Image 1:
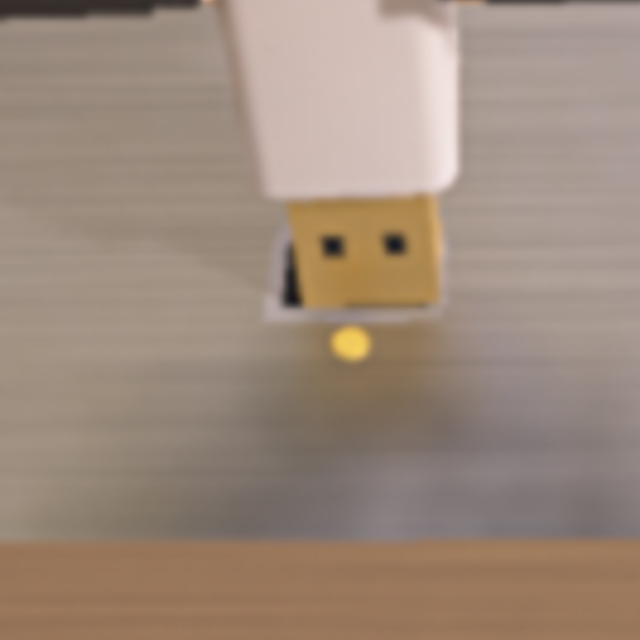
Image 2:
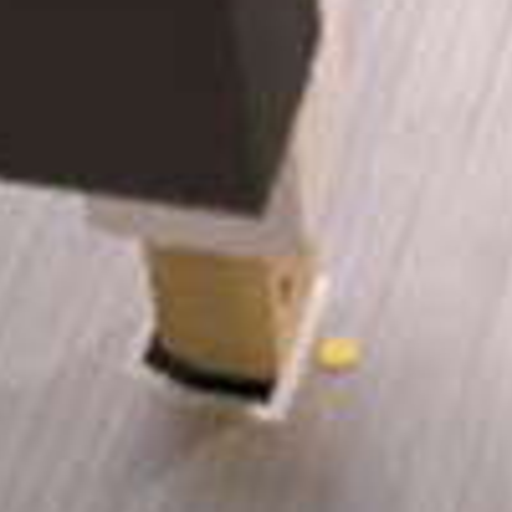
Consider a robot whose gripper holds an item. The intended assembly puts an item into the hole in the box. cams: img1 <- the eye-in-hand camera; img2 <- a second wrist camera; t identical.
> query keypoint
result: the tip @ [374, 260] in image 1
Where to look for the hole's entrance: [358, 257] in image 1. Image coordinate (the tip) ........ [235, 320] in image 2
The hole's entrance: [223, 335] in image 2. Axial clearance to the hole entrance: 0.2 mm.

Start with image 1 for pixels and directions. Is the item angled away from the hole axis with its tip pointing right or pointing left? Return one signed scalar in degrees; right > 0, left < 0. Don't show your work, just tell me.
0
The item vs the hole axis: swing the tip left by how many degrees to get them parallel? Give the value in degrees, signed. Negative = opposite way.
0
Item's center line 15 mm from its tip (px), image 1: [350, 85]
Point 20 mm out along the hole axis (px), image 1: [325, 16]
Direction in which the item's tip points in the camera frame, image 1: [0.03, 0.62, 0.78]
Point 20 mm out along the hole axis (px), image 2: [189, 78]
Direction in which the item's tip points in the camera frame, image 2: [0.02, 0.62, 0.78]
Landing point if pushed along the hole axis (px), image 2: [236, 322]
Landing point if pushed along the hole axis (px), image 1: [374, 262]
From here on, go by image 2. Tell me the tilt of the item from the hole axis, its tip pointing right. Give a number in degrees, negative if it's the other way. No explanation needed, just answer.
0
